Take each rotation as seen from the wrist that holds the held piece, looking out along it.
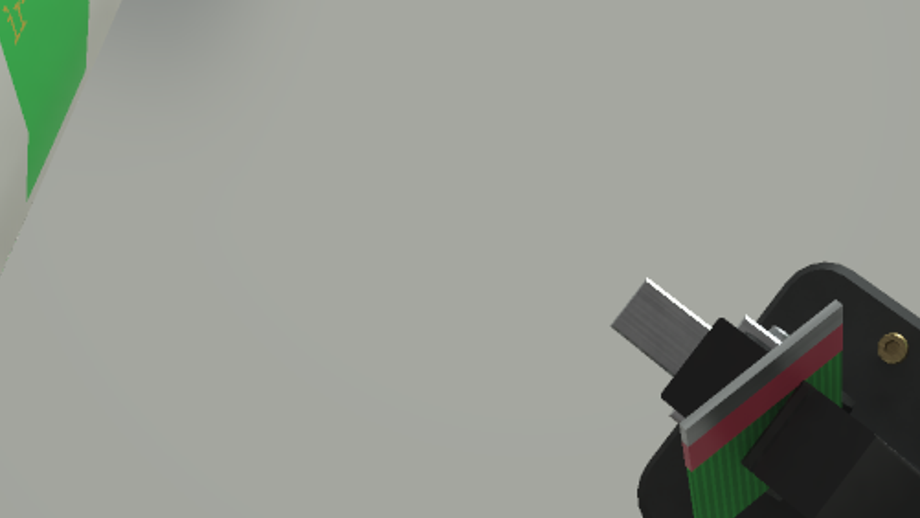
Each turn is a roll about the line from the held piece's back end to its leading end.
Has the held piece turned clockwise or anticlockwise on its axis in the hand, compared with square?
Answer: anticlockwise
